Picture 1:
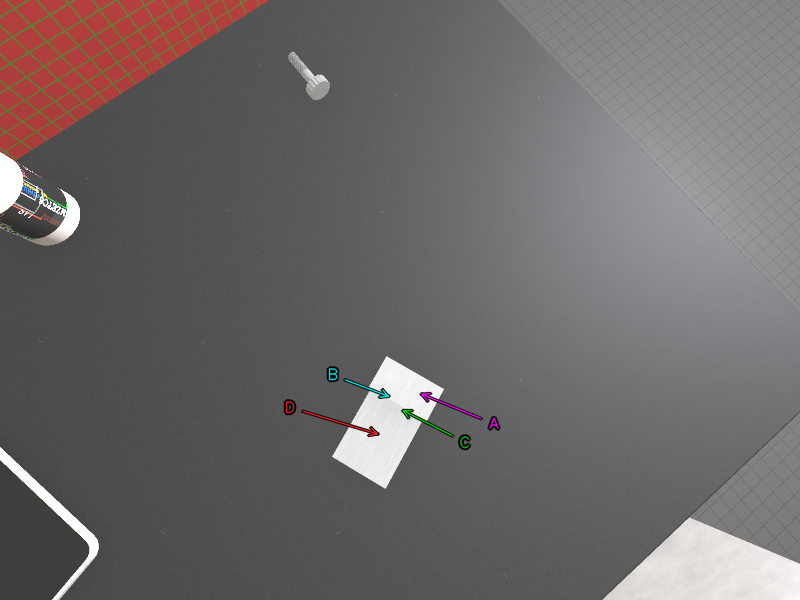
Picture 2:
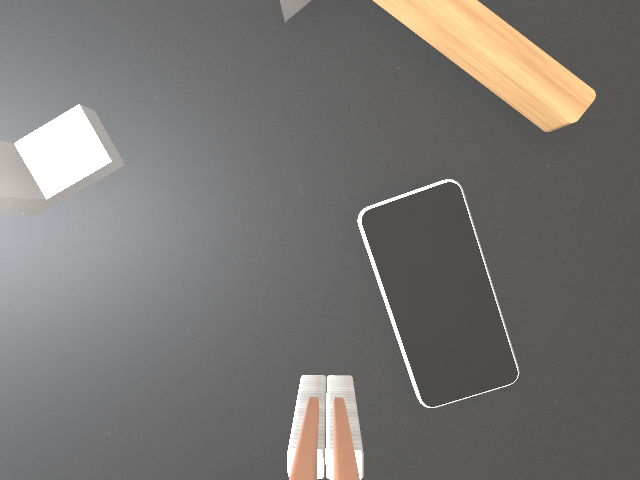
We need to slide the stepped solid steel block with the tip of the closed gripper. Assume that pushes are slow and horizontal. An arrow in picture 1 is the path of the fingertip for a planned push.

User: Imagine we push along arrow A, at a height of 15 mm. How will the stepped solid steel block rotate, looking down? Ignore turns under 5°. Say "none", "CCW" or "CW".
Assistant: CCW
